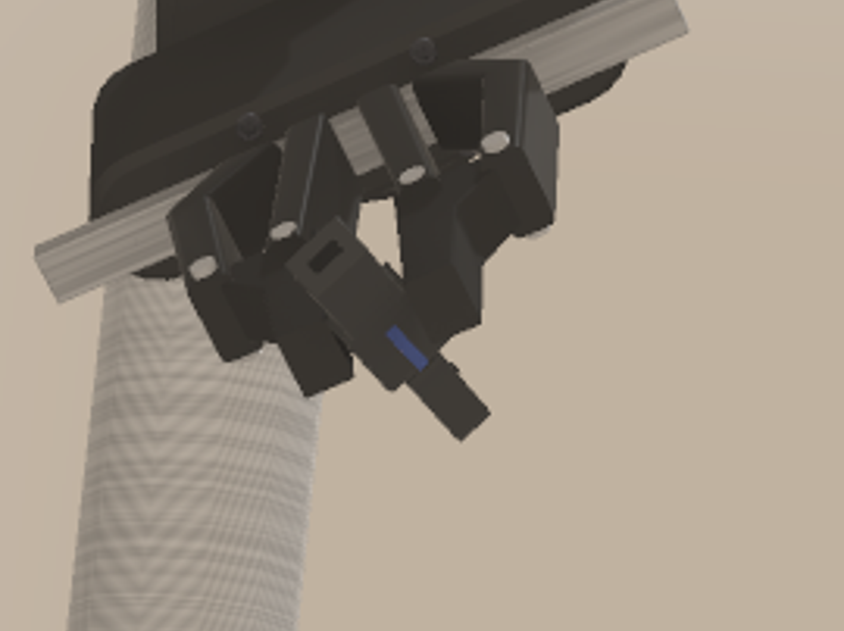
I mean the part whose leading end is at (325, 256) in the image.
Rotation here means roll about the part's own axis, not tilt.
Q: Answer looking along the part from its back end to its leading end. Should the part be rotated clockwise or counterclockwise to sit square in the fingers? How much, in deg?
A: 22° counterclockwise
